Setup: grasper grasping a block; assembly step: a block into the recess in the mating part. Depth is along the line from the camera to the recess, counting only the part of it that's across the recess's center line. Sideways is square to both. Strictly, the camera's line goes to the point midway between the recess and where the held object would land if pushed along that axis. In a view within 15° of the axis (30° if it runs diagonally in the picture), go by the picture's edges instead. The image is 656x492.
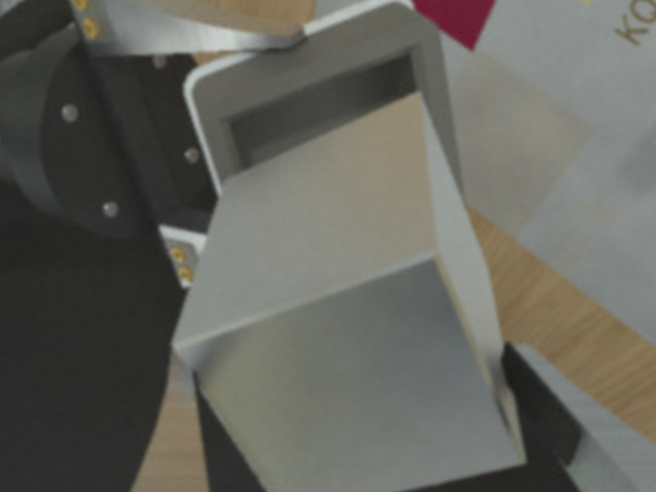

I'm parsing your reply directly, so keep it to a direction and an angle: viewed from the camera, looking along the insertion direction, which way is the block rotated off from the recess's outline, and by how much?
counterclockwise 10°

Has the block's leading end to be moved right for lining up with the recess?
yes

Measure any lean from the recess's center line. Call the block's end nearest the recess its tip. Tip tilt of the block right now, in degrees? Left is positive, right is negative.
-14°

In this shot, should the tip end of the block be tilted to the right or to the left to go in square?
It should be tilted to the left.

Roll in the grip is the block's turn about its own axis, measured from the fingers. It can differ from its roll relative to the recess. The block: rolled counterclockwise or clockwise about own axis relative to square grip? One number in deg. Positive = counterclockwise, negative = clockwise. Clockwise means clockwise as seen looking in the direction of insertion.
+31
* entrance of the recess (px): (340, 176)
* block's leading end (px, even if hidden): (356, 222)
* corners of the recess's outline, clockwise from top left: (229, 125), (413, 54), (442, 223), (278, 279)
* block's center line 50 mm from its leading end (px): (350, 364)
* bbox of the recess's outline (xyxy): [229, 54, 442, 279]
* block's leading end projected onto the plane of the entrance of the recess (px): (329, 178)
